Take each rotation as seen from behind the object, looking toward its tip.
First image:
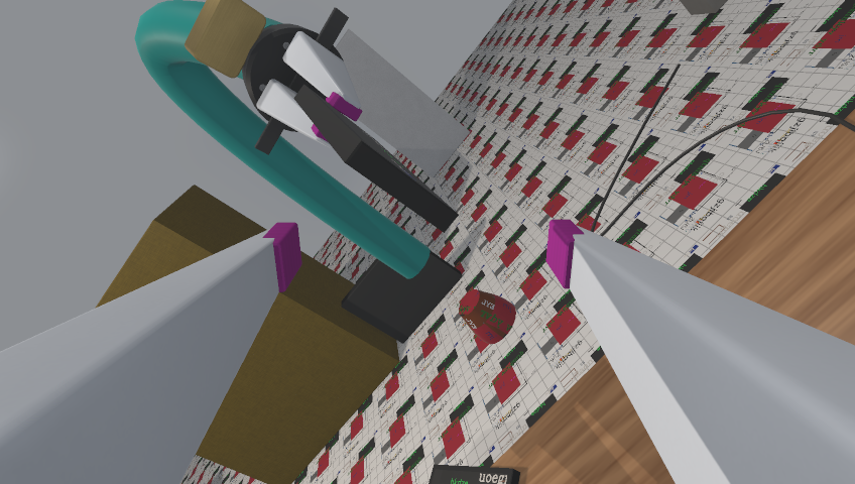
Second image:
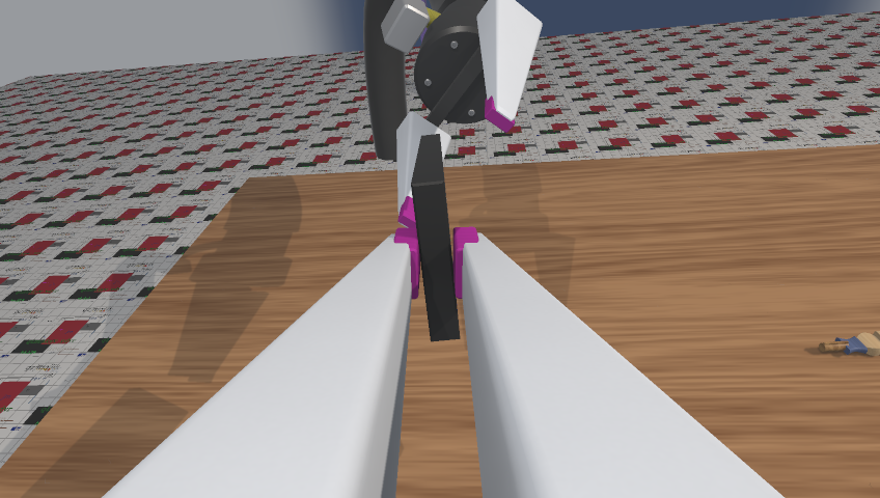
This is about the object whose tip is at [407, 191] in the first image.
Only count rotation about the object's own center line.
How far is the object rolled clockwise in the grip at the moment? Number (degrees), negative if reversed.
-5
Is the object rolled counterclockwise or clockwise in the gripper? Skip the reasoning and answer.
counterclockwise
